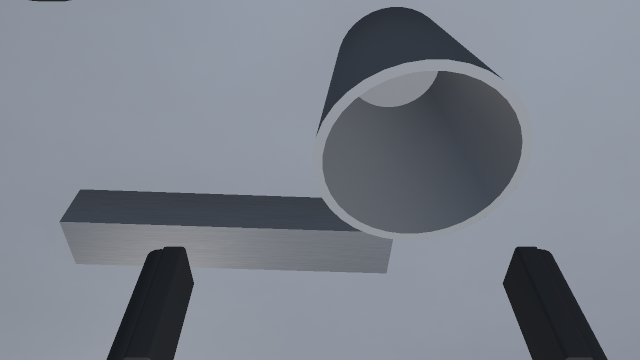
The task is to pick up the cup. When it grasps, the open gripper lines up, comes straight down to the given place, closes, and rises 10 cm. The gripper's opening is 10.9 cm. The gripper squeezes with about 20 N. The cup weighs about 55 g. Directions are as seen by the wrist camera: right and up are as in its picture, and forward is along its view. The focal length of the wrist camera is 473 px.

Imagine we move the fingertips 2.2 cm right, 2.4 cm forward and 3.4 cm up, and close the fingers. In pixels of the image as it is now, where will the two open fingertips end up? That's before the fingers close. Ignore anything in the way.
(262, 168) and (539, 168)

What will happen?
It's held firmly, and lifts cleanly.

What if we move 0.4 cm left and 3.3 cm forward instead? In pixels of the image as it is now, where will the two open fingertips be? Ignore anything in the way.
(201, 251) and (466, 251)

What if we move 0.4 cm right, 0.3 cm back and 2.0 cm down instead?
(198, 325) and (522, 325)

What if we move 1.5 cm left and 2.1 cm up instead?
(145, 205) and (463, 205)

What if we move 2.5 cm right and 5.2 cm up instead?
(263, 113) and (581, 113)

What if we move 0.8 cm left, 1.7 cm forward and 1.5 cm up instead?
(180, 218) and (468, 218)

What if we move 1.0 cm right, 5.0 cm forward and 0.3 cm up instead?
(242, 238) and (486, 238)

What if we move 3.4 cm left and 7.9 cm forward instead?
(165, 237) and (379, 237)

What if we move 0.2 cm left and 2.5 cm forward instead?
(201, 254) and (476, 254)
